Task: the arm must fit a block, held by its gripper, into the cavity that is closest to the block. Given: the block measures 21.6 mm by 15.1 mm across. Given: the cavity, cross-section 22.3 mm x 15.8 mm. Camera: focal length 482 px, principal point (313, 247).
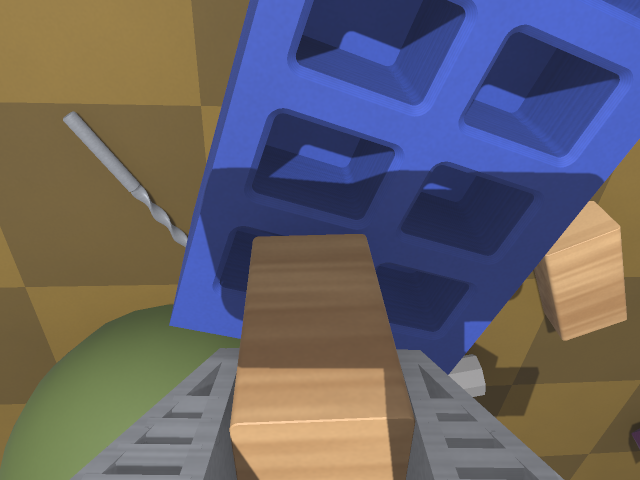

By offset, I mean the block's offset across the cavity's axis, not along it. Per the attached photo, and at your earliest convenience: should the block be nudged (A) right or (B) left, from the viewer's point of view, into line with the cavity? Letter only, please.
B
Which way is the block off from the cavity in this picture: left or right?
right
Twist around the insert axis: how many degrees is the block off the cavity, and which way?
21°, counterclockwise
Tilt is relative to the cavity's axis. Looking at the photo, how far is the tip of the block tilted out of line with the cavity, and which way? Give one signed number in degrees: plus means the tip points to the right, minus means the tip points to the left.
2°
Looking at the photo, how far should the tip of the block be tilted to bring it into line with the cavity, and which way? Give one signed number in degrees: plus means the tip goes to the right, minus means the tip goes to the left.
-2°
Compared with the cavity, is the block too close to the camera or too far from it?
Too close
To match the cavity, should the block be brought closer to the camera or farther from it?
Farther
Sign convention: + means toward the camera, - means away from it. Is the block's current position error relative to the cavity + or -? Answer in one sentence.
The error is +.
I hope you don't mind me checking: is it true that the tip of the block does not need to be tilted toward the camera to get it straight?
No
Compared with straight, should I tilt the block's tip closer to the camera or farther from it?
Closer to the camera.
